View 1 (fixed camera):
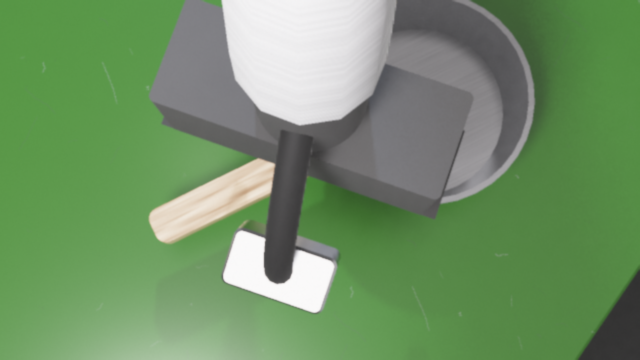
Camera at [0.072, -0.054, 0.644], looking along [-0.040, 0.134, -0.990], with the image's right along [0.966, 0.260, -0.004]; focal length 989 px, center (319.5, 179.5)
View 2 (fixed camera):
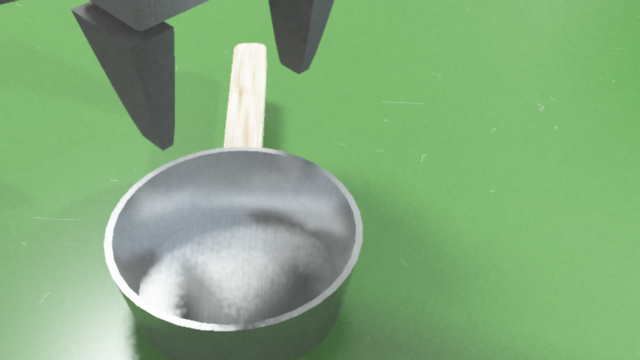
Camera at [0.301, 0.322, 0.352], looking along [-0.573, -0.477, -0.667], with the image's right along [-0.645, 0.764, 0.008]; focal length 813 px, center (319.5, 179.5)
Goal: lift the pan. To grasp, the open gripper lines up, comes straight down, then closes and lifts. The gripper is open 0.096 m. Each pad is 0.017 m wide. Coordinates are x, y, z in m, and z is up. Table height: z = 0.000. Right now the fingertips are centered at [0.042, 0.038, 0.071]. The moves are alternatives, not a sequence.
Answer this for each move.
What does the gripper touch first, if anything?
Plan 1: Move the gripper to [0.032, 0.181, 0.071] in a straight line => Nothing
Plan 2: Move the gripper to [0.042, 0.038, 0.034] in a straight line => The pan
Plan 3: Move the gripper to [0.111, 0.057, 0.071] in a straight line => Nothing
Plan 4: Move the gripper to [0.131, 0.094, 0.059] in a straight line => Nothing
